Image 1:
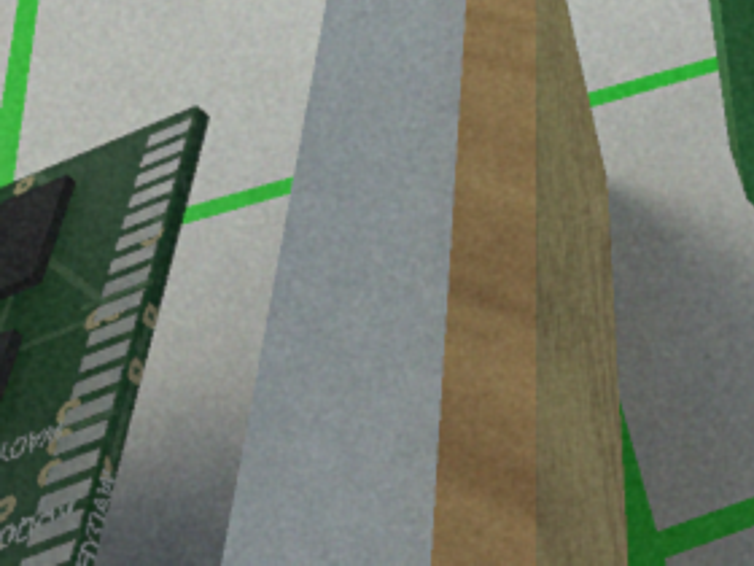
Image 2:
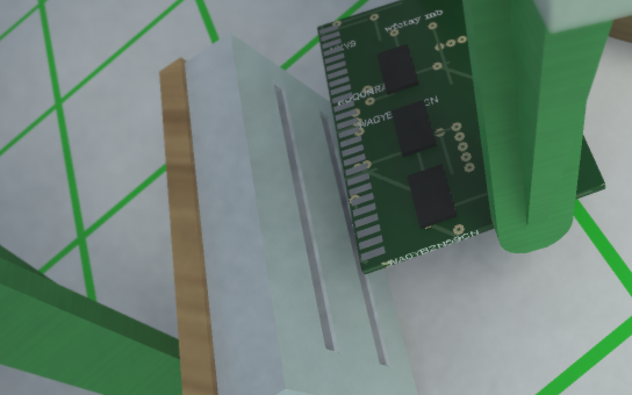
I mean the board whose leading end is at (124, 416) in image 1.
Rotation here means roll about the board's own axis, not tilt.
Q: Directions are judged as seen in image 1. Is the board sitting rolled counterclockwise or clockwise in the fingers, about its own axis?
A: clockwise
